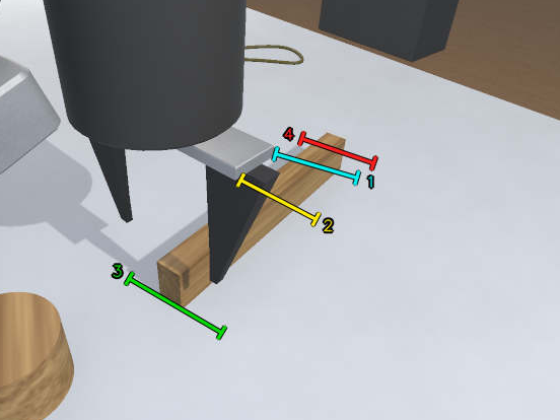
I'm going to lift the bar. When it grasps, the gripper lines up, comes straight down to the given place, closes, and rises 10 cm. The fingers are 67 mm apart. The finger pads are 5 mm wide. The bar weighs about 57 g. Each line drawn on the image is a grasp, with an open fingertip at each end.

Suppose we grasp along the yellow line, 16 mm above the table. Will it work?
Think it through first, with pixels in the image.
Open fingertips: (240, 180) and (315, 219)
Way in: clear.
The fingers overlap it by 12 mm from their tips.
Width at the pads: 17 mm
Once gripped, the pads press on it head-on.
Weight: about 57 g
Center of mass: (267, 205), 9 mm horizontally from the middle of where it's gripped
The pads can hold that.
Answer: Yes
